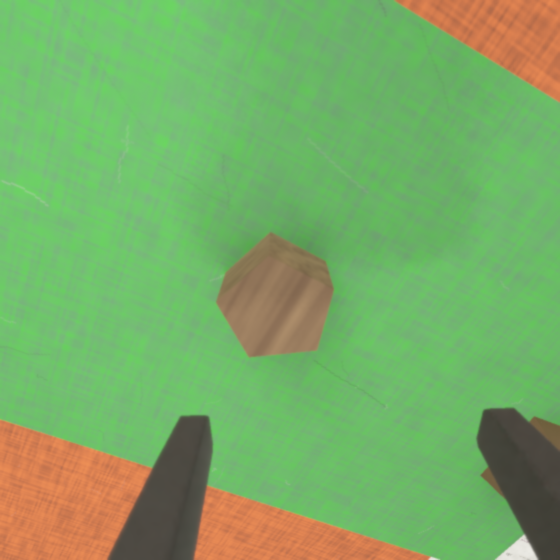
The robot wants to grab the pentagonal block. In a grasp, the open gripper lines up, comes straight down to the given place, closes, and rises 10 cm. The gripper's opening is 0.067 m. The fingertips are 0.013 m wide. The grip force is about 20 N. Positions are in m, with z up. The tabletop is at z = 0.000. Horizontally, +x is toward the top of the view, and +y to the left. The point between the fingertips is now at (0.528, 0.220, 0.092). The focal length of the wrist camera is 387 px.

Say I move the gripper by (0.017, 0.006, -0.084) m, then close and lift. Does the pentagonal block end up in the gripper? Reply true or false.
false

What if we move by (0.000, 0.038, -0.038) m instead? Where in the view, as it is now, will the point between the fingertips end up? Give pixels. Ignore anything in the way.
(217, 342)

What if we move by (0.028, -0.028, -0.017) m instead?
(449, 296)
